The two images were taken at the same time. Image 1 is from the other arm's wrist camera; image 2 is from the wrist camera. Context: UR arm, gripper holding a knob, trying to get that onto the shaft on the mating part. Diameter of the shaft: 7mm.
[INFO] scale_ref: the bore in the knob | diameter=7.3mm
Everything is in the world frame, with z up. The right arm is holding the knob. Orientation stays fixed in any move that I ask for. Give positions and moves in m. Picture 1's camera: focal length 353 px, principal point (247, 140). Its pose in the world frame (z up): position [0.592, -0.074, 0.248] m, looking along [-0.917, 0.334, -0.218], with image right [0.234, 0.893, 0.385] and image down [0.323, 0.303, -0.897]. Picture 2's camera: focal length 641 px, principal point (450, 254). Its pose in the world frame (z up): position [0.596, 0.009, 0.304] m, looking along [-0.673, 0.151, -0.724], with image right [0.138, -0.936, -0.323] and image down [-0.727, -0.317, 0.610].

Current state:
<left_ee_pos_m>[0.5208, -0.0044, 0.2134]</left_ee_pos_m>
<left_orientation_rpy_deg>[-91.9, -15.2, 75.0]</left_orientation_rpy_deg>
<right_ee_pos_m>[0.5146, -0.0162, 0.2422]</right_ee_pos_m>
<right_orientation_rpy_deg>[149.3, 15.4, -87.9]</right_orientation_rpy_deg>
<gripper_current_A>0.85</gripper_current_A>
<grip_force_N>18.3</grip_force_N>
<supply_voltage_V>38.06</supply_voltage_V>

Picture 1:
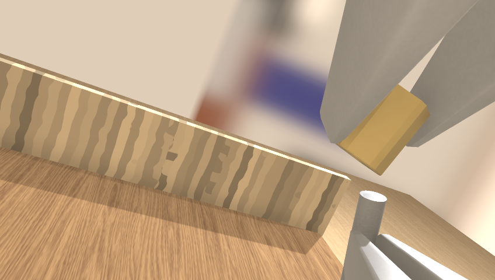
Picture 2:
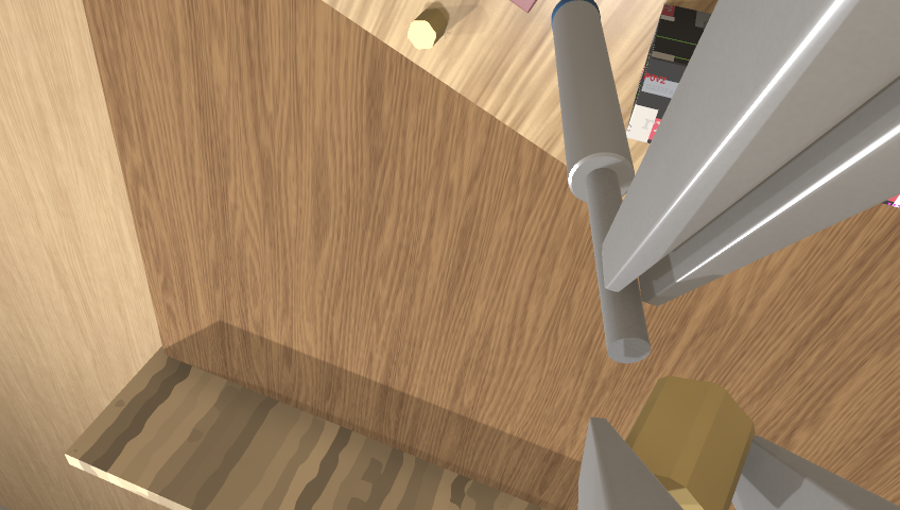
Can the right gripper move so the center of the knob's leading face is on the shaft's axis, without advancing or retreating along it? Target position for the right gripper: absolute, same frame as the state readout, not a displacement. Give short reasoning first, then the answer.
Now at [0.5146, -0.0162, 0.2422]
Move by [-0.0007, 0.0088, 0.0024]
x: 0.5146 - 0.0007 = 0.5139
y: -0.0162 + 0.0088 = -0.0074
z: 0.2422 + 0.0024 = 0.2446
Answer: [0.5139, -0.0074, 0.2446]
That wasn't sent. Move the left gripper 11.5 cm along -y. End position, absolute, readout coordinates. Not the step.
[0.5208, -0.1194, 0.2134]
